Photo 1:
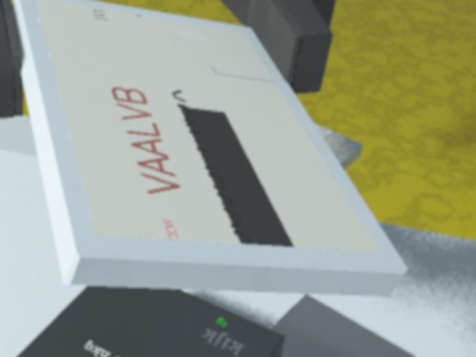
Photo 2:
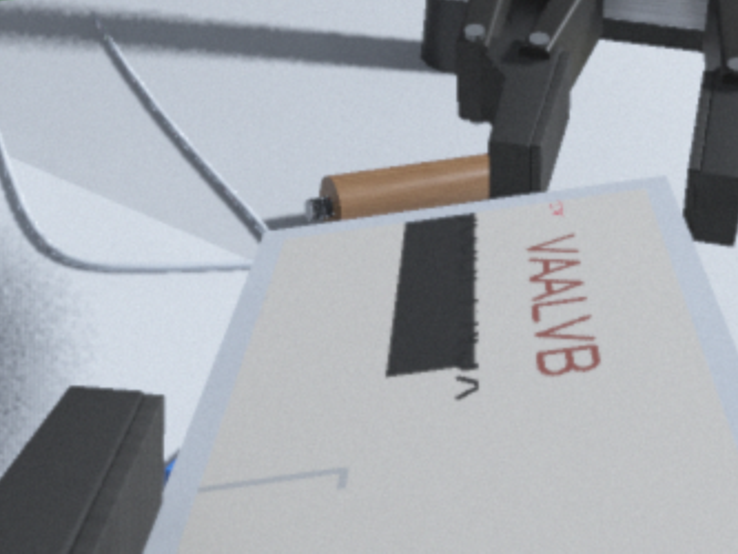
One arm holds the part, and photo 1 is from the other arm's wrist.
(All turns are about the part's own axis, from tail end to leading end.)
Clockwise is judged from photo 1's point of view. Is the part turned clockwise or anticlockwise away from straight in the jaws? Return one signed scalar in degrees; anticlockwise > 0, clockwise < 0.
-14
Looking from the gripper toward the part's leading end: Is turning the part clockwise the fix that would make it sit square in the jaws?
Yes
